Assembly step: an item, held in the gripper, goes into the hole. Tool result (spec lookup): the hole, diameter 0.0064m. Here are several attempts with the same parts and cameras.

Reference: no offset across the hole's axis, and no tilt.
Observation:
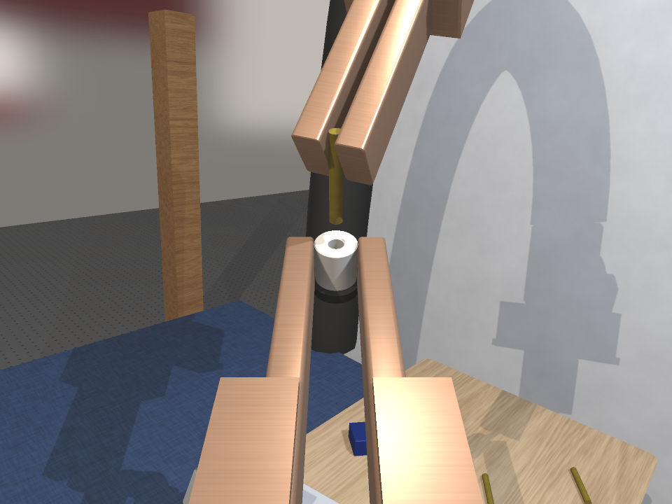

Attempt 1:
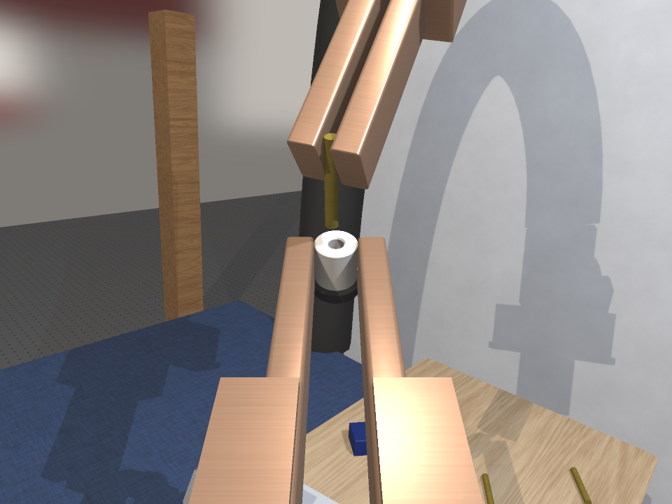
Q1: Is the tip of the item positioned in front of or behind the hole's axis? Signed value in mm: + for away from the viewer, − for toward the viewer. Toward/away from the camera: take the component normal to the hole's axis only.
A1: -0.5
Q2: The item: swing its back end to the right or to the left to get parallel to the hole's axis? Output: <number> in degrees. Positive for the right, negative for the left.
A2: 0
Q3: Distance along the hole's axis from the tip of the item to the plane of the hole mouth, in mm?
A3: 9.2 mm

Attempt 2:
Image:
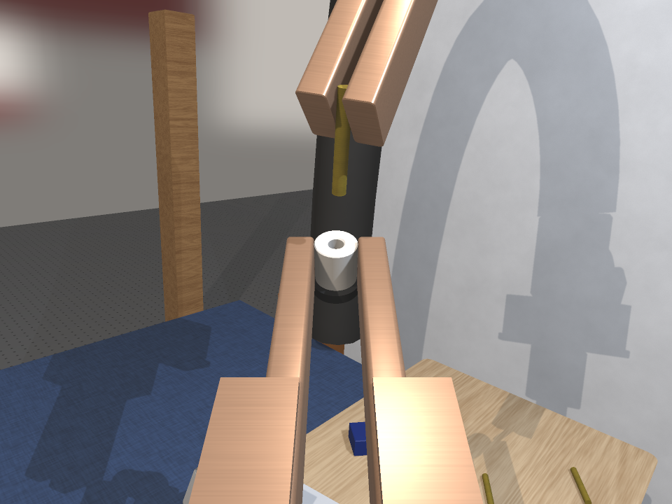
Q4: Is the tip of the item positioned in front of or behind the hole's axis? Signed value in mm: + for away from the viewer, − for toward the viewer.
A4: -5.6
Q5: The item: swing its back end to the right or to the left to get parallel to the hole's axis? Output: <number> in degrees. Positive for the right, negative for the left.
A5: -3
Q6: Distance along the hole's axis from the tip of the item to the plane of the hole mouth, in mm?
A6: 26.9 mm

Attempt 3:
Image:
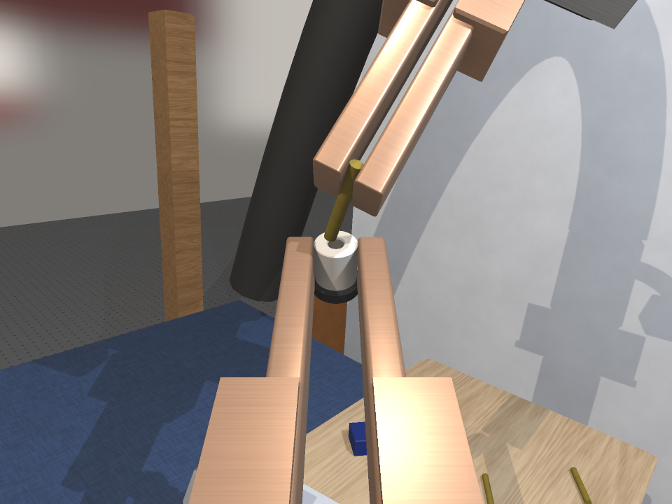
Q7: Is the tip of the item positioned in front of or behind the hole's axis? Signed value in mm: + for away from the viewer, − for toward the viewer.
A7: 0.4
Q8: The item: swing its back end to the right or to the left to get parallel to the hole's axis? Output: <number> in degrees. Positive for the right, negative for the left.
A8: -15
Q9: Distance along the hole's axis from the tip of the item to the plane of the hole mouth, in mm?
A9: 2.8 mm
